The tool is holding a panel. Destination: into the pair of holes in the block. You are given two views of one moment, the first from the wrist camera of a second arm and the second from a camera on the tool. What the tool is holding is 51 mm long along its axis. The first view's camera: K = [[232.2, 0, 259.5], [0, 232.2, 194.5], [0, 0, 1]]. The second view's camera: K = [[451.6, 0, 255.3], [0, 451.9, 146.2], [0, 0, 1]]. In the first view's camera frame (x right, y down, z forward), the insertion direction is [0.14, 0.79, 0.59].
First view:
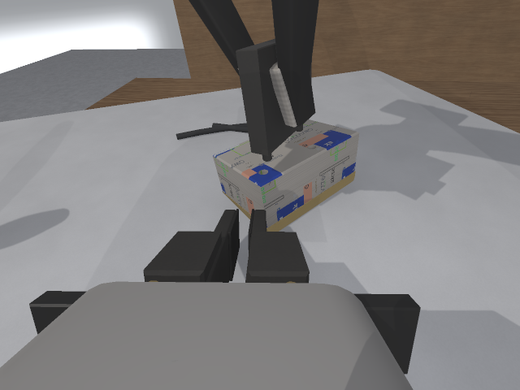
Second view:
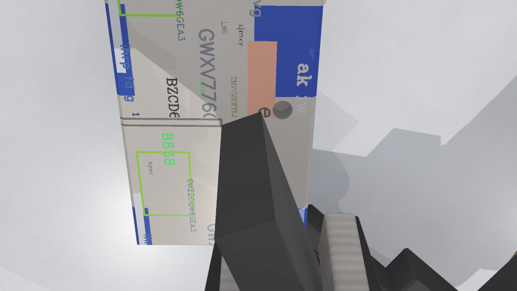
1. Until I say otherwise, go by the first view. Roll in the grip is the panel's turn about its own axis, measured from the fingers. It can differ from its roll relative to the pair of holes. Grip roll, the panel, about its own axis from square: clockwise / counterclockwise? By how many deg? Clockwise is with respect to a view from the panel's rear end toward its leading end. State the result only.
20° counterclockwise
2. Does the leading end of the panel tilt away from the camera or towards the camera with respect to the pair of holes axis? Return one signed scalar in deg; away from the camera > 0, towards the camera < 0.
+1
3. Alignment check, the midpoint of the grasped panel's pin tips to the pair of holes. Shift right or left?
right
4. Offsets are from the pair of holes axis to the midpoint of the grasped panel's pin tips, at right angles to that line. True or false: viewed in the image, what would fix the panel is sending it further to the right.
True
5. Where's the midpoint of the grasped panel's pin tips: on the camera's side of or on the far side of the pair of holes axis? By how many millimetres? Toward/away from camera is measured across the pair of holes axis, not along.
2 mm to the far side
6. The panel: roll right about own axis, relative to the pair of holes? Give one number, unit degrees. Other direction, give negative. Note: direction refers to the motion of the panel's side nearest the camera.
+20
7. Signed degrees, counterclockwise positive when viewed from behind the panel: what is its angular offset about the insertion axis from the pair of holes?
+20
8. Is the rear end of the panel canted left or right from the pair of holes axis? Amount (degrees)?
1° right
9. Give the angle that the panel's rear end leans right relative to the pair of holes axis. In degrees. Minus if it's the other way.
+1
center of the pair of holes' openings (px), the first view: [288, 158]
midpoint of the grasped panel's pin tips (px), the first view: [284, 143]
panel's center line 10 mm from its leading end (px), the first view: [283, 127]
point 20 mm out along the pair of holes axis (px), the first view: [286, 126]
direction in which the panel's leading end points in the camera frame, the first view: [0.12, 0.78, 0.61]
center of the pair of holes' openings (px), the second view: [280, 171]
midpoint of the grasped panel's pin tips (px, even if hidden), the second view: [273, 188]
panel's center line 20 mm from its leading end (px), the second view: [279, 232]
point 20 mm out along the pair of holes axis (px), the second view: [284, 209]
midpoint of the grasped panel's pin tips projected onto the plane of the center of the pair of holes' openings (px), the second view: [272, 172]
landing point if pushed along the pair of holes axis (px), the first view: [285, 157]
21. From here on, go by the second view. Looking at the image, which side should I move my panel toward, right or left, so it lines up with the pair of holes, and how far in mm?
Right, 2 mm
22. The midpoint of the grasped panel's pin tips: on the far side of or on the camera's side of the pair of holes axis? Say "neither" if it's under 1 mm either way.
neither
